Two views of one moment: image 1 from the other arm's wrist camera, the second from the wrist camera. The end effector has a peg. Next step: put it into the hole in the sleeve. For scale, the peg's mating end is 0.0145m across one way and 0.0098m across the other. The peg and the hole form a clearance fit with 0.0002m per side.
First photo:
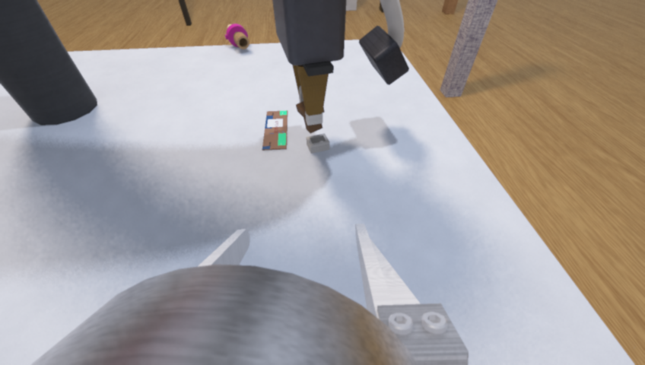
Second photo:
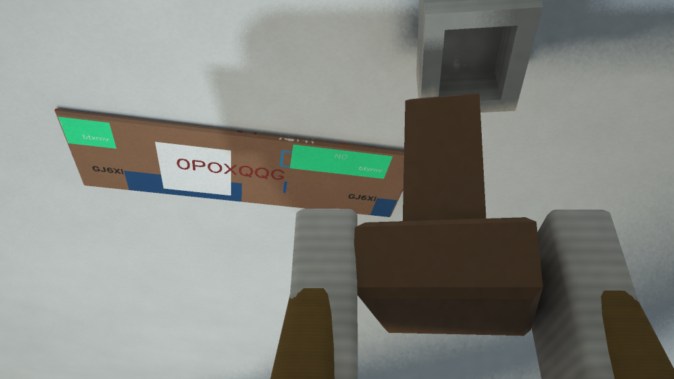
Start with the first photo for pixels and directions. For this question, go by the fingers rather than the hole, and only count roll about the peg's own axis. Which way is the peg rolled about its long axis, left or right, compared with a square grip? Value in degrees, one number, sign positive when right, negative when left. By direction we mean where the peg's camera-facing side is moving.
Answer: 13.1
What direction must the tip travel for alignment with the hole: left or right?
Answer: Right
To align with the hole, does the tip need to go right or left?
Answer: Right
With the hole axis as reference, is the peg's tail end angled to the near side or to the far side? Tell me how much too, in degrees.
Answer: Far side, 1.3°
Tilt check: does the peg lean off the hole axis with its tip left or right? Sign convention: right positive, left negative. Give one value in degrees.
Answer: 9.2
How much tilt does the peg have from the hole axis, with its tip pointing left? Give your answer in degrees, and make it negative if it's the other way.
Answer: -9.2
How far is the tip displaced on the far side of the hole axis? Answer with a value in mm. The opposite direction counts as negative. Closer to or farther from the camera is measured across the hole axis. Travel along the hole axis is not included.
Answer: 5
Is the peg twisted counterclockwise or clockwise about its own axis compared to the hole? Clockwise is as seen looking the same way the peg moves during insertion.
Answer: Counterclockwise
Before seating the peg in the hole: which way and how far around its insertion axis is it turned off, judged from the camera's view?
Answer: counterclockwise 9.1°
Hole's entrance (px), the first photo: (317,139)
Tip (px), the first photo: (314,129)
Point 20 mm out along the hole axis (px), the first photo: (317,123)
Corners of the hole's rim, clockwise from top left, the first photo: (309,138), (323,135), (326,140), (312,143)
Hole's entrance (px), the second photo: (474,67)
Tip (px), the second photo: (445,122)
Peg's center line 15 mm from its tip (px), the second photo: (447,216)
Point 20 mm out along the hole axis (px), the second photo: (494,171)
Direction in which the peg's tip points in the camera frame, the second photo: [0.07, -0.90, 0.44]
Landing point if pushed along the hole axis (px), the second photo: (439,76)
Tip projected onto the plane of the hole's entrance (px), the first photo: (314,136)
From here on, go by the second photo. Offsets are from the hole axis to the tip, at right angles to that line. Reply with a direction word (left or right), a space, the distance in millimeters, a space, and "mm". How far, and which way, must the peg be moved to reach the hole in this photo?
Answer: right 5 mm
